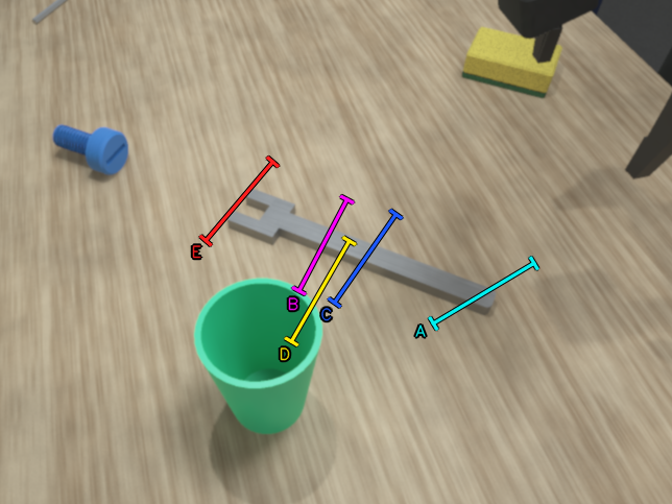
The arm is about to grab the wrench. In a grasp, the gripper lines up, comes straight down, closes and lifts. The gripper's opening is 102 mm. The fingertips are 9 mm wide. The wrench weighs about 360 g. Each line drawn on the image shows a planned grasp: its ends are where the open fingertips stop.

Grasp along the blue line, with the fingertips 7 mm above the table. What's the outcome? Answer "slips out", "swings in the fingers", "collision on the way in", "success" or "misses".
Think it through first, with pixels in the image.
Open fingertips: (334, 302) and (396, 214)
Way in: clear.
The fingers overlap it by 4 mm from their tips.
Width at the pads: 18 mm
Once gripped, the pads press on it head-on.
Weight: about 360 g
Center of mass: (347, 248), 17 mm horizontally from the middle of where it's gripped
The pads can hold that.
Answer: success
